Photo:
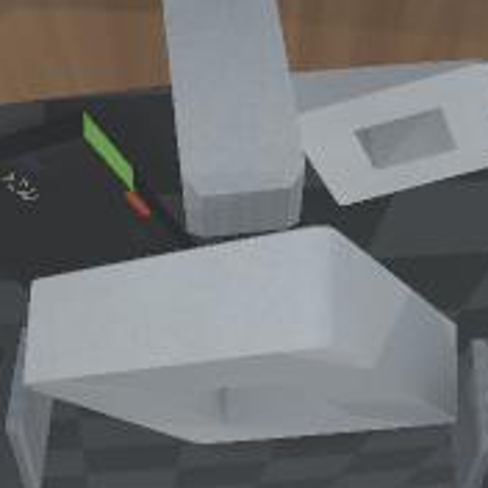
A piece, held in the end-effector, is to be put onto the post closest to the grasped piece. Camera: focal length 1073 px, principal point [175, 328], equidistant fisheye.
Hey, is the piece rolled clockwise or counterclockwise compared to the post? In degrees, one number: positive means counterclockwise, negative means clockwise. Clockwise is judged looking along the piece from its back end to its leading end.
+31
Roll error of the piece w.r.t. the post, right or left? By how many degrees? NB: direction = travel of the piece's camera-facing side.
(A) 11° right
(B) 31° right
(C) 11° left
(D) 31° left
D
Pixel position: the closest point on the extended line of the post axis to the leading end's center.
[255, 287]
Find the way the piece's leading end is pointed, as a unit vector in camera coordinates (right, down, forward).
[0.04, -0.96, 0.28]
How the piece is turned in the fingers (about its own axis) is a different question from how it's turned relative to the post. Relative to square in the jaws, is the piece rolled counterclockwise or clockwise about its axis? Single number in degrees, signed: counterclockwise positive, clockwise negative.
+31
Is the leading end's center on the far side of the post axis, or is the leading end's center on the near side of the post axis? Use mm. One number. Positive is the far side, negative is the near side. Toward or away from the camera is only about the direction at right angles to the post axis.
+5
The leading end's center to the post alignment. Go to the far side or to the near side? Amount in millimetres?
near side, 5 mm
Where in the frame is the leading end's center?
[253, 303]
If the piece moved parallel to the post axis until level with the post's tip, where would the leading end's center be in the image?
[244, 231]
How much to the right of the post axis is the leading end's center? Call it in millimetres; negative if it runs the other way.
-1
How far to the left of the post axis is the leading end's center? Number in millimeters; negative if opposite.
+1
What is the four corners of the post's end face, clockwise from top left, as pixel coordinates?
[201, 196], [290, 187], [286, 228], [203, 237]
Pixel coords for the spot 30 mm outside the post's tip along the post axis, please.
[276, 446]
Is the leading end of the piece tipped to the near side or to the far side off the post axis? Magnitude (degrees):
near side, 5°
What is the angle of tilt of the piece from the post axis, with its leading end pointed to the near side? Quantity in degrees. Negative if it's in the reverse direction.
+5
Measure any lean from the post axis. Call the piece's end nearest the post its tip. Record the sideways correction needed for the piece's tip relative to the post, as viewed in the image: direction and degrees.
Left, 8°
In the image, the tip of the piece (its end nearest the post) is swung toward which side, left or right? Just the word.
right
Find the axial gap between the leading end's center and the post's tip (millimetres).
10 mm
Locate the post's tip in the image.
[245, 213]
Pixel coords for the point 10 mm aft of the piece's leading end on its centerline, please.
[251, 382]
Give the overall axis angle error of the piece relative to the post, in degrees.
10°
